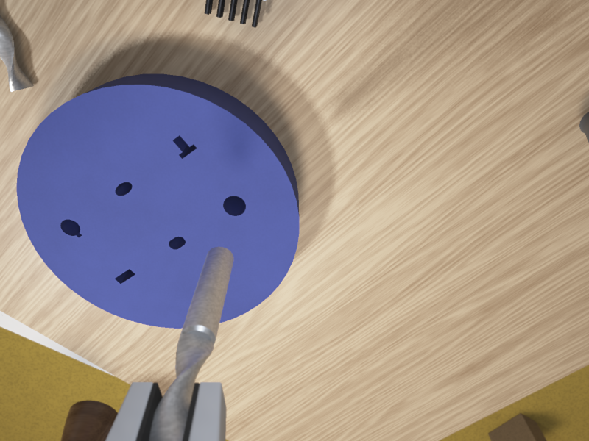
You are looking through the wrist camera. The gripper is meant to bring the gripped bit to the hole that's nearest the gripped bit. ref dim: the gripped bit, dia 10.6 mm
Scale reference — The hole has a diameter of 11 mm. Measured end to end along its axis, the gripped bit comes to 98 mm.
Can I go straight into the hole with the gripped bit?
Yes. It's lined up and straight, so guide it straight in.
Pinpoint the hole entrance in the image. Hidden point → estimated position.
[234, 206]
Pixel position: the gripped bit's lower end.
[220, 256]
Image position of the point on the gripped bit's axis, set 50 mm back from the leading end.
[192, 356]
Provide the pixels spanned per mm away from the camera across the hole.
1.8
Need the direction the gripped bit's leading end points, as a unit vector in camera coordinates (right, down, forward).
[0.00, -0.49, 0.87]
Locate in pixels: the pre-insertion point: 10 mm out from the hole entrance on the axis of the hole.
[231, 216]
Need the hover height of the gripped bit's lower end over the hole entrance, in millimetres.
43 mm
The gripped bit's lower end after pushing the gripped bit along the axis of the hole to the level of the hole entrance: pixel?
[234, 206]
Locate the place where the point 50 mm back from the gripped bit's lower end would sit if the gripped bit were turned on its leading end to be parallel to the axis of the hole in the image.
[193, 356]
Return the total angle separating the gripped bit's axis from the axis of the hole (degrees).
0°
